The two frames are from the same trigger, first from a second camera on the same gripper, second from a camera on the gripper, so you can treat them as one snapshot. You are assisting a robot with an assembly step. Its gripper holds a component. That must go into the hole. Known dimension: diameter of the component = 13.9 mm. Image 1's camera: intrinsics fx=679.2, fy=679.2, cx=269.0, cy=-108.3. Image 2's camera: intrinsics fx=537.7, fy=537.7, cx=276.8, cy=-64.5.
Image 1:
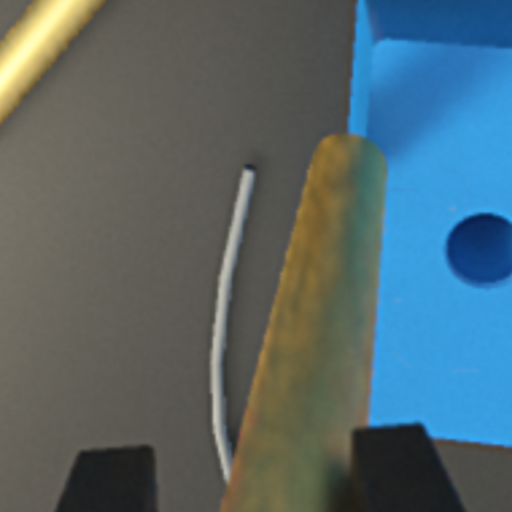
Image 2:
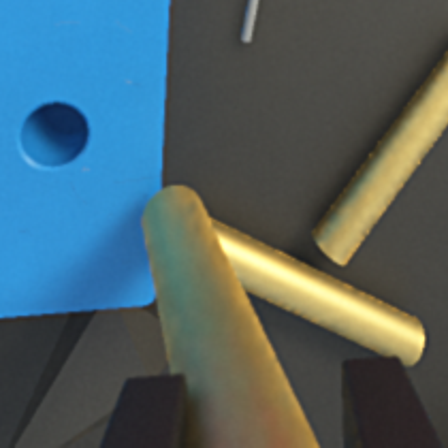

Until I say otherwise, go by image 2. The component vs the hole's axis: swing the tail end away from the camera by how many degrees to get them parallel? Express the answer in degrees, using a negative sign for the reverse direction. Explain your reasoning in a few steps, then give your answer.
Tip at [172, 216]
50 mm back along its center line: [221, 363]
If it were straight, that would be at [172, 400]
The difference has a component of 38.0 px closer to the camera
At about 7.4 px/mm, that's 38.0 / 7.4 = 5.1 mm
Its tail end leans asin(5.1 / 50) = 6° that way, so its tip points farther from the camera
So: 6
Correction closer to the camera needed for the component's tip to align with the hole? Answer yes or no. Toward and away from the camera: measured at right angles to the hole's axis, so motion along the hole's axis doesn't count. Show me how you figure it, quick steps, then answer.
Image 2: tip at [172, 216], hole at [54, 135]
Image 1: tip at [349, 167], hole at [486, 250]
Let g be the gap along the axis, d the offset away from image 2's camera, and s the offset to the right in image 2
s ≈ 30.5 mm
In image 2 it looks 4.2 mm out along the axis: 0.37 g + 0.89 d - 0.27 s = 4.2
In image 1 it looks -18.6 mm out along the axis: 0.6 g - 0.66 d - 0.46 s = -18.6
Solving: g = 5.3 mm, d = 11.8 mm
So: yes
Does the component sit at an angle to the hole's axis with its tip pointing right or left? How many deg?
left, 7°
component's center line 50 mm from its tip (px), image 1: [305, 427]
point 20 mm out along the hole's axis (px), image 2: [31, 173]
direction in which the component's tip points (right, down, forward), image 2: [-0.32, 0.08, 0.94]
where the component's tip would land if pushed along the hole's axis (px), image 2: [172, 206]
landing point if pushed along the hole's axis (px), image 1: [348, 153]
